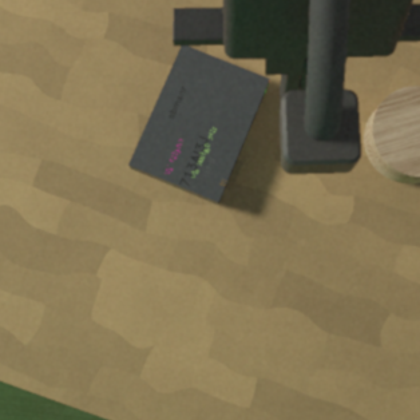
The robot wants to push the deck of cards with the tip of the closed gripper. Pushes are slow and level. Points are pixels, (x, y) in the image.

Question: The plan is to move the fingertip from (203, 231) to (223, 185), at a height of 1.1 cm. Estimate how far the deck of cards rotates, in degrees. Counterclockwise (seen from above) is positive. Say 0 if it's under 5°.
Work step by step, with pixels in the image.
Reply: In the image, it goes mostly up.
The center of mass is at (200, 124).
The push's line passes right of the center of mass.
Pushing up, right of the center of mass, turns it counterclockwise.
Answer: 15
